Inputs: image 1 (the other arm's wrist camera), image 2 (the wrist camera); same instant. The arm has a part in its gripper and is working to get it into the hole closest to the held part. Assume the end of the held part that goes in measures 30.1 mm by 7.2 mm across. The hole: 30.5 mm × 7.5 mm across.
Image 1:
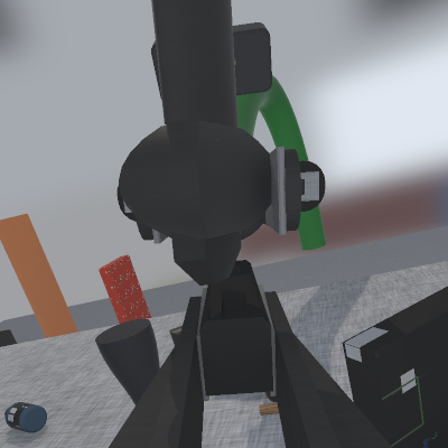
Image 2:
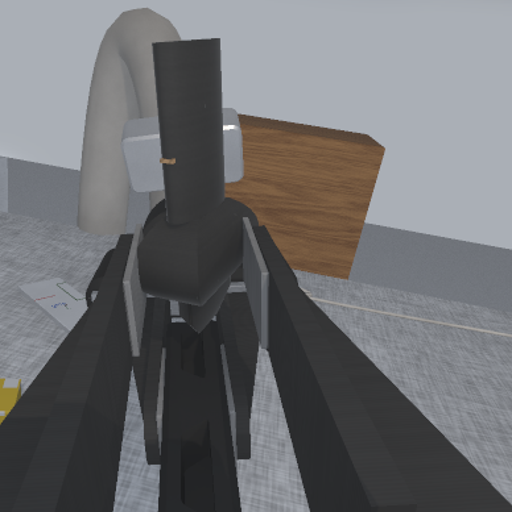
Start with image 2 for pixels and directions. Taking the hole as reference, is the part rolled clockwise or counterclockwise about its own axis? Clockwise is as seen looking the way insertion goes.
clockwise
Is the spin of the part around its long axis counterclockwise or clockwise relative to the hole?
clockwise
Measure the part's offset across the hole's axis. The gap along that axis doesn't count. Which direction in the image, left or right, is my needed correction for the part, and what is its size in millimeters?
Left, 4.6 mm
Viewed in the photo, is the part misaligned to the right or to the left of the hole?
Right
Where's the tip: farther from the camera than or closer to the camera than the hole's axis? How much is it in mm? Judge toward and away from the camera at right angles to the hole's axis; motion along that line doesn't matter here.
4.5 mm farther
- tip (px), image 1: [216, 280]
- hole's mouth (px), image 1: [234, 301]
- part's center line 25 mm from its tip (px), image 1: [209, 189]
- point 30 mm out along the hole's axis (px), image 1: [227, 198]
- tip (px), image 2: [204, 321]
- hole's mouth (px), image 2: [192, 349]
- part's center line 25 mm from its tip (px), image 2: [200, 253]
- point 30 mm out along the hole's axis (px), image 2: [186, 268]
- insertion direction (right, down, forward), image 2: [0.06, 0.90, 0.42]
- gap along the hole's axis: 7.7 mm
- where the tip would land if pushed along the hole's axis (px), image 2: [205, 341]
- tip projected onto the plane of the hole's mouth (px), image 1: [218, 306]
